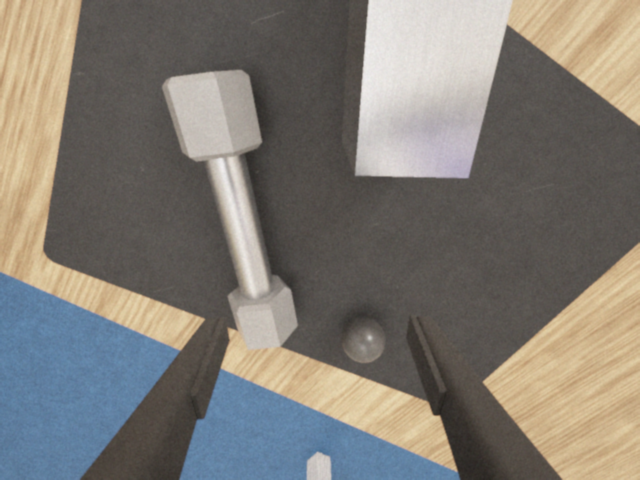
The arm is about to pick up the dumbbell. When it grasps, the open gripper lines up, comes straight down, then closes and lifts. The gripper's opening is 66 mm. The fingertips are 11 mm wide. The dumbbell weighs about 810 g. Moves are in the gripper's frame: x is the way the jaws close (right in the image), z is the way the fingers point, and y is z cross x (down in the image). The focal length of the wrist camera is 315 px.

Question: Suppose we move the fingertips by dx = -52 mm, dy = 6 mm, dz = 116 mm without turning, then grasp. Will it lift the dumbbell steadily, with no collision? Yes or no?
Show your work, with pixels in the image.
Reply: Open fingertips: (195, 218) and (290, 217)
Their height above the table: 6 mm
Way in: clear.
The fingers overlap it by 27 mm from their tips.
Width at the pads: 25 mm
Once gripped, the pads press on it about 5° from head-on.
Weight: about 810 g
Center of mass: (242, 228), 2 mm horizontally from the middle of where it's gripped
The pads can hold that.
Answer: Yes

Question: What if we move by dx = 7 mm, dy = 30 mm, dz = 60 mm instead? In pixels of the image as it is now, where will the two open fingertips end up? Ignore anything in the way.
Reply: (273, 293) and (387, 292)

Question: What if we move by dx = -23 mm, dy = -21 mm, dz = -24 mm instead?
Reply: (107, 332) and (354, 329)

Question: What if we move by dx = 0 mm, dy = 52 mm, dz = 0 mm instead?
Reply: (244, 417) and (393, 414)

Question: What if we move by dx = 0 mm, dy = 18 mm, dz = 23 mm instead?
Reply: (245, 322) and (390, 320)
